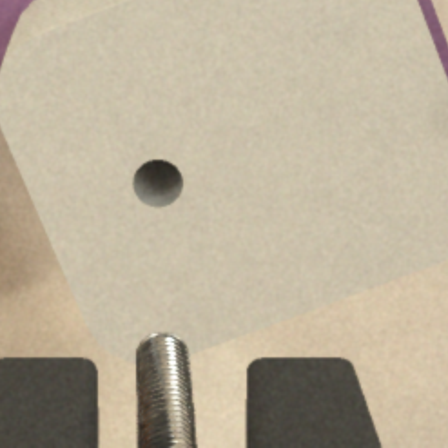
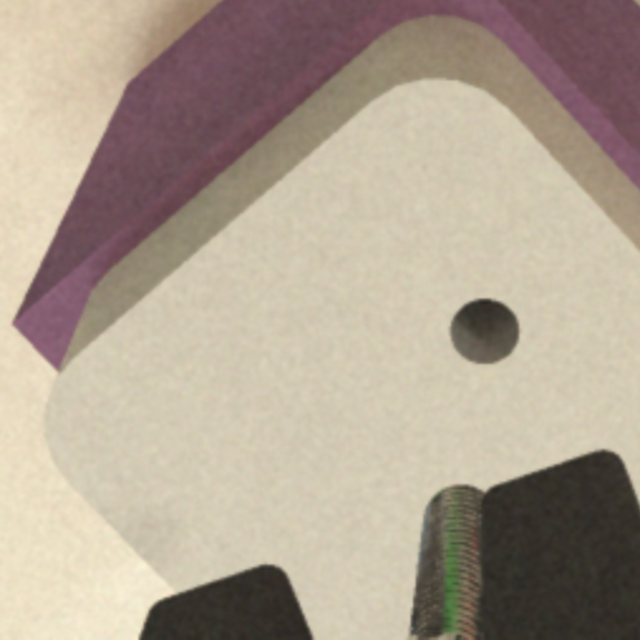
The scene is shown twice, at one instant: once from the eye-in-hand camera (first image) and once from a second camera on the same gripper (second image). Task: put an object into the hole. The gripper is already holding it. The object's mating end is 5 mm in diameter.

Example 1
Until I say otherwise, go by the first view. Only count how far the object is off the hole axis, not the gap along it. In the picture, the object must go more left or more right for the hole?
More left
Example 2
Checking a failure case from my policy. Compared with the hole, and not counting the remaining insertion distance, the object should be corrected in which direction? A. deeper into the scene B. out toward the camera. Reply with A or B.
B
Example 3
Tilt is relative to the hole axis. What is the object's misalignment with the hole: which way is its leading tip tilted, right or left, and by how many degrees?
Left, 2 degrees
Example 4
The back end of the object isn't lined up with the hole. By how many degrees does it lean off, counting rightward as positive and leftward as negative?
+2°
